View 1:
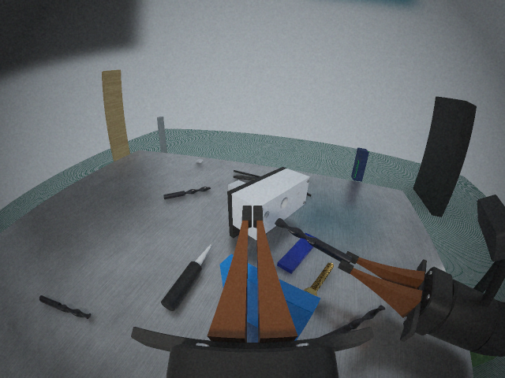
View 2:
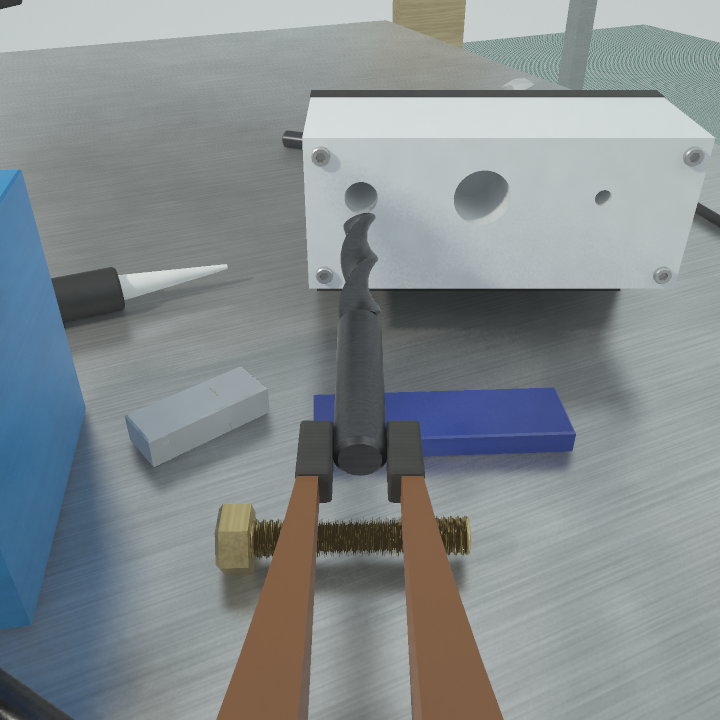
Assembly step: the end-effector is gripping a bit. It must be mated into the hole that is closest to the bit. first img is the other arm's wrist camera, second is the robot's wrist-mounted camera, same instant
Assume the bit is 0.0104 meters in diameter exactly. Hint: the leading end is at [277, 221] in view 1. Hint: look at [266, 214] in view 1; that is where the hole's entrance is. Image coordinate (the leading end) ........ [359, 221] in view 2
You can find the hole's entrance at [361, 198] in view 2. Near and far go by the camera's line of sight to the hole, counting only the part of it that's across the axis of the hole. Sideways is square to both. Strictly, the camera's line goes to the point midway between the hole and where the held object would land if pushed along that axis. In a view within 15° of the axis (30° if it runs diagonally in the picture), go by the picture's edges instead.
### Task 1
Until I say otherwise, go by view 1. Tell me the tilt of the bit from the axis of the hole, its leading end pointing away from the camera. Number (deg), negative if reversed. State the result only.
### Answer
-1.5

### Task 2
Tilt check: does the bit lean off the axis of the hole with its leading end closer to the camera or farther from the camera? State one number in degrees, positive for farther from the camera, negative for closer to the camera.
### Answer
-1.5

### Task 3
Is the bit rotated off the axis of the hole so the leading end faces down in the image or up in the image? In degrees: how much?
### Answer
Up, 1.5 degrees

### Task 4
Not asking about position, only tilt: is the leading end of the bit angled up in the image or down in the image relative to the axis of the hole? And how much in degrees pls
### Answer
Up, 1.5 degrees

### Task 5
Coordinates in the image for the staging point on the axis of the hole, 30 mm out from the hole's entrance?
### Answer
[285, 224]

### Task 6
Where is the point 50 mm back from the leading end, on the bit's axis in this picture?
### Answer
[311, 240]

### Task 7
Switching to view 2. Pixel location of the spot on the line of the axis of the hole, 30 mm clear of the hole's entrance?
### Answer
[361, 238]

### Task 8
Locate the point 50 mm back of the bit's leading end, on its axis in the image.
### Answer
[359, 312]

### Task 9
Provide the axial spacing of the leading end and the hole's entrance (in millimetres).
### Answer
17.3 mm

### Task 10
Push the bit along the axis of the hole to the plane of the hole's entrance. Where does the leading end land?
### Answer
[359, 199]

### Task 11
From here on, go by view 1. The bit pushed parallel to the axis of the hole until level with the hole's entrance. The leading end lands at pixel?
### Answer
[266, 215]
